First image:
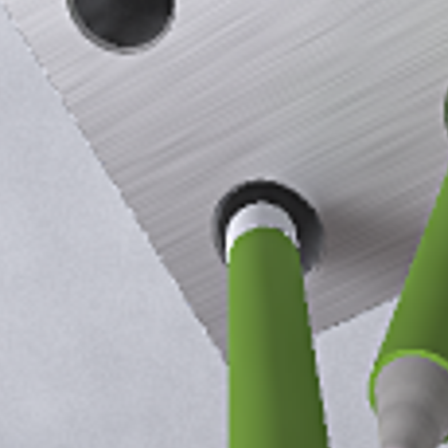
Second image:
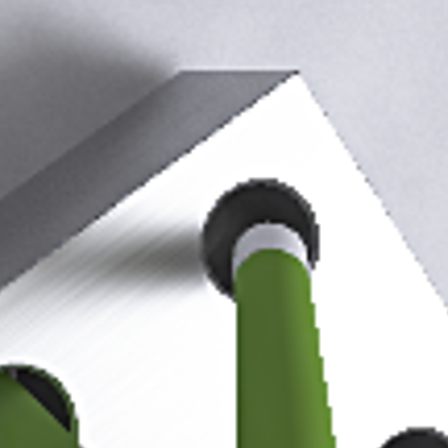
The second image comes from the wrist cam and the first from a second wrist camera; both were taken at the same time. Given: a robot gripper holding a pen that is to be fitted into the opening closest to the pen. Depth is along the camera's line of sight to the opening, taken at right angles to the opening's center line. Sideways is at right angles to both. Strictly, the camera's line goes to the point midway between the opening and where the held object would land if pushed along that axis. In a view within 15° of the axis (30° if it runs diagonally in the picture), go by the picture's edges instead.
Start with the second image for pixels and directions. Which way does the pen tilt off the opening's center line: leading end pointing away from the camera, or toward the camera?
Away

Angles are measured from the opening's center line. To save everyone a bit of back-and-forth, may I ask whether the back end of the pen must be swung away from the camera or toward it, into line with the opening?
Away

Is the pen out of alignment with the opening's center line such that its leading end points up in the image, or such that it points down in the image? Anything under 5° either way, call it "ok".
Up

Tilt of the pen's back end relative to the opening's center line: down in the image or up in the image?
Down
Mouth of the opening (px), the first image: (268, 236)
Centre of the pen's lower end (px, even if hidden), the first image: (261, 235)
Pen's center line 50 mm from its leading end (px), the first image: (274, 390)
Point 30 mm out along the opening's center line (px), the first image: (196, 358)
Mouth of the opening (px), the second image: (261, 242)
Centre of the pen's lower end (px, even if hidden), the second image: (269, 257)
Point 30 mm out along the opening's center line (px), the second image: (350, 270)
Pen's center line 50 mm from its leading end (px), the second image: (283, 423)
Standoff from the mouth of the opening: 2.9 mm
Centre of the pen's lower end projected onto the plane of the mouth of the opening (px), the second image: (262, 254)
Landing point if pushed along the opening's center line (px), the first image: (267, 225)

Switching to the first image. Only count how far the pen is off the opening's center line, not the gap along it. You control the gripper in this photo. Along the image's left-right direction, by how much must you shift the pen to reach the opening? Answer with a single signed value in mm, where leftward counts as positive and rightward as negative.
-0.8 mm

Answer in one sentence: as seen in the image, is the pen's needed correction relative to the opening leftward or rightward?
Its needed correction is rightward.
